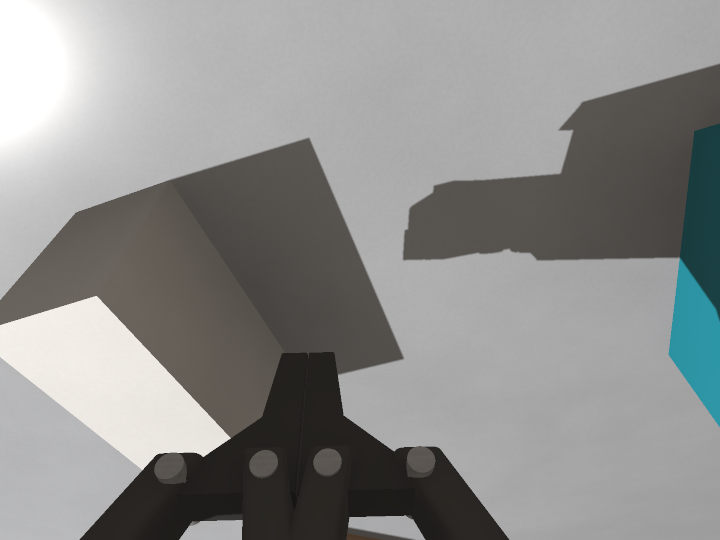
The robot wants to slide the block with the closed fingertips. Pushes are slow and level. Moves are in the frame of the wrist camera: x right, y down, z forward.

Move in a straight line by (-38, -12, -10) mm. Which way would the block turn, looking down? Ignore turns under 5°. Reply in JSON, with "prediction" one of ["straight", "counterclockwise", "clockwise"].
{"prediction": "counterclockwise"}

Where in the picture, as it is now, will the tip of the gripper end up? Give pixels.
(105, 317)
